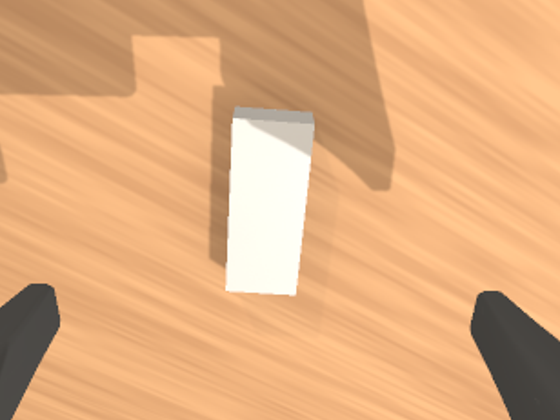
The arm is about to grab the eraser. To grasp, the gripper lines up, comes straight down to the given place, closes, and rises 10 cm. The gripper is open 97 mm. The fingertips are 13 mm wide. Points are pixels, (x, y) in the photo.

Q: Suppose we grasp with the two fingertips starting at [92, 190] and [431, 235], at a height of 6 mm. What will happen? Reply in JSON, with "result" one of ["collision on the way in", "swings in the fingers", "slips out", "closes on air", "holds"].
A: {"result": "holds"}
